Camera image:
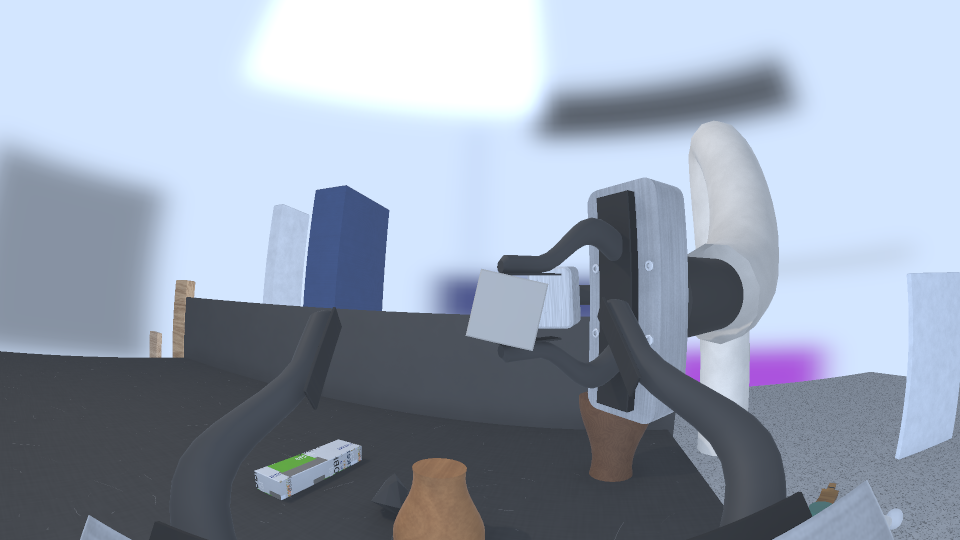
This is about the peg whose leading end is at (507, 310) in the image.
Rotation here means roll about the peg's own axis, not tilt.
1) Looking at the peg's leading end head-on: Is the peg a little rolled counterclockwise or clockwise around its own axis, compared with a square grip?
clockwise
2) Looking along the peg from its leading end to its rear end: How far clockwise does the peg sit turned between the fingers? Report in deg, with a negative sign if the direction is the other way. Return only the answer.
13.3
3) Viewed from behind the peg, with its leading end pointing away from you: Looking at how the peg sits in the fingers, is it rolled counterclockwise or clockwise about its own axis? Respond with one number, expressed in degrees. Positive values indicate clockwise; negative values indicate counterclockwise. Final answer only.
-13.3
